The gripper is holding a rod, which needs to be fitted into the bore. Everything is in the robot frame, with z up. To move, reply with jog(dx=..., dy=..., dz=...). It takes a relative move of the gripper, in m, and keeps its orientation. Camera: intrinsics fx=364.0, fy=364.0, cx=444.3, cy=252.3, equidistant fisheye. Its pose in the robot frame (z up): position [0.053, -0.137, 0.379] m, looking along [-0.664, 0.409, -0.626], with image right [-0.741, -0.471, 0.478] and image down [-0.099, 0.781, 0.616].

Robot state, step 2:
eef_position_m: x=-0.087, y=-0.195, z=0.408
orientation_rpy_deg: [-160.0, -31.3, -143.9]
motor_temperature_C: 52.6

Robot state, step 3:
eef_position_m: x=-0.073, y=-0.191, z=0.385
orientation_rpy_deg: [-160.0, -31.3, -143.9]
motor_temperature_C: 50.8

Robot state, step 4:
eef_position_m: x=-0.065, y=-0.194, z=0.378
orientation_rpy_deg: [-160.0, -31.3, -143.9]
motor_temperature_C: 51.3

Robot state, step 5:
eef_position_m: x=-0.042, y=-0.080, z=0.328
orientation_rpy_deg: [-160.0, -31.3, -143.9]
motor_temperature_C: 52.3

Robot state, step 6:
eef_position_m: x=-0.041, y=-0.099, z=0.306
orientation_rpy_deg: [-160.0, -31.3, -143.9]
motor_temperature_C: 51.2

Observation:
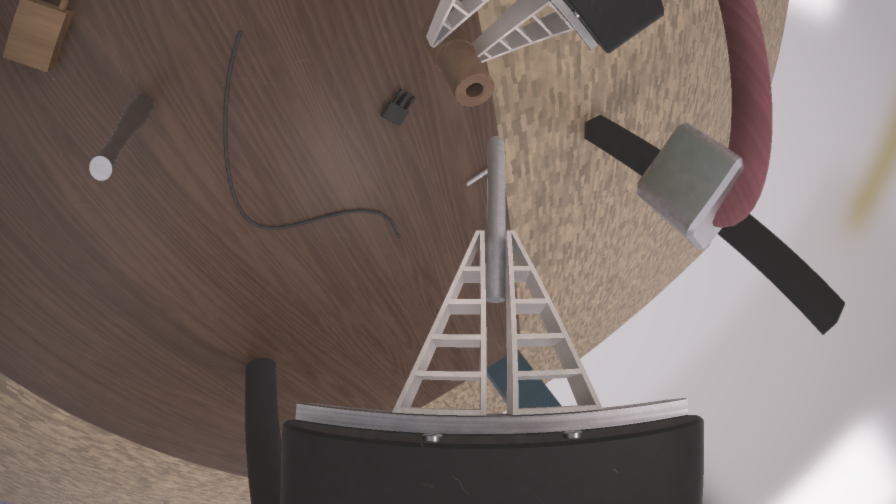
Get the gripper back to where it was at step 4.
jog(dx=-0.024, dy=-0.095, dz=0.072)
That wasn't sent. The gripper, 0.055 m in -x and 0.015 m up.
jog(dx=-0.055, dy=0.000, dz=0.015)
